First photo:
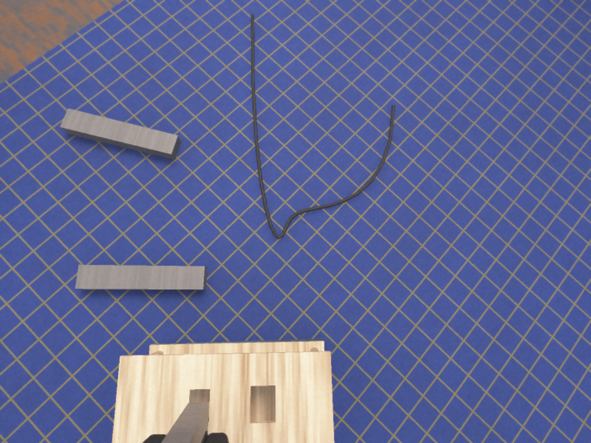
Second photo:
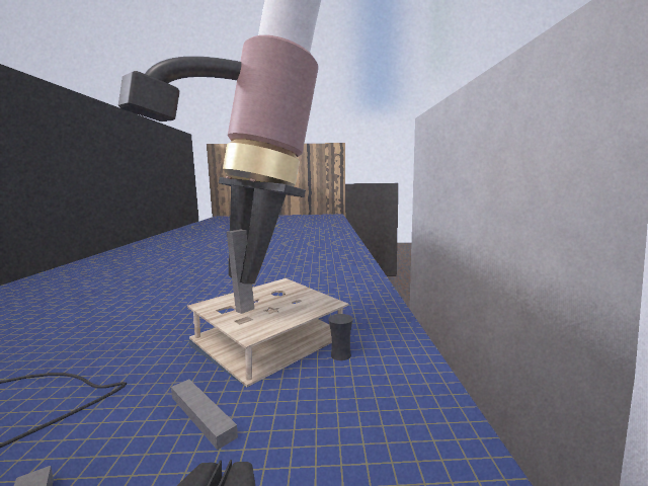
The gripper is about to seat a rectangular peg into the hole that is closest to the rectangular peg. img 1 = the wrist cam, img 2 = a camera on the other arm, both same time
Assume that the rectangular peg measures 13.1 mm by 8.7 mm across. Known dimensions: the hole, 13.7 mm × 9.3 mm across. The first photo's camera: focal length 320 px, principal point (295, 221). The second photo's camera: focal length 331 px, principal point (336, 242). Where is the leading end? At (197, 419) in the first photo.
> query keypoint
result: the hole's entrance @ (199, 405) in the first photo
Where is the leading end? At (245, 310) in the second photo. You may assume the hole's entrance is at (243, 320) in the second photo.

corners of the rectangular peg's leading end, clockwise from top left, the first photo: (188, 402), (209, 401), (207, 436), (186, 437)
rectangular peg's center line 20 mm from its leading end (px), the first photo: (188, 438)
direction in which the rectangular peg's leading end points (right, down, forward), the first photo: [-0.12, 0.25, 0.96]
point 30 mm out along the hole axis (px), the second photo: (242, 287)
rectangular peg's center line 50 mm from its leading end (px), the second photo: (238, 253)
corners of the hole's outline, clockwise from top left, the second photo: (233, 321), (247, 316), (253, 319), (239, 324)
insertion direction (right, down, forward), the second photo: [-0.04, 0.97, 0.23]
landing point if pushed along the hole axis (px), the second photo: (245, 318)
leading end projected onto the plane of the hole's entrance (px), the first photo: (202, 412)
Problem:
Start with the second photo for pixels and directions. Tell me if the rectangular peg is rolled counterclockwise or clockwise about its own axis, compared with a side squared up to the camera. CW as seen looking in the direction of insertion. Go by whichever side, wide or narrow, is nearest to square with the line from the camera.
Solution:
counterclockwise
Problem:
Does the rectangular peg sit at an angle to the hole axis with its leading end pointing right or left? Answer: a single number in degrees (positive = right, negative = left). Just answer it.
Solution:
+4.7
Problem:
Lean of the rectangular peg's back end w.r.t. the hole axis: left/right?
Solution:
left
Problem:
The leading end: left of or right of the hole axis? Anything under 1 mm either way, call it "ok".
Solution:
right
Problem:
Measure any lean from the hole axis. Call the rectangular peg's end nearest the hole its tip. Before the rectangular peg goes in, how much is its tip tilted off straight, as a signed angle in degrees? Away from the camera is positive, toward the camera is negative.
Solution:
-4.3°
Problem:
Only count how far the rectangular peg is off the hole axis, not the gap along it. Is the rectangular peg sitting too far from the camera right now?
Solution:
Yes
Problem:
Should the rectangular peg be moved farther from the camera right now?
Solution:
No
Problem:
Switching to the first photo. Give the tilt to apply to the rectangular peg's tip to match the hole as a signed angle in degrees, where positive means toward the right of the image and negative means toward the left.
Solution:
+6.1°
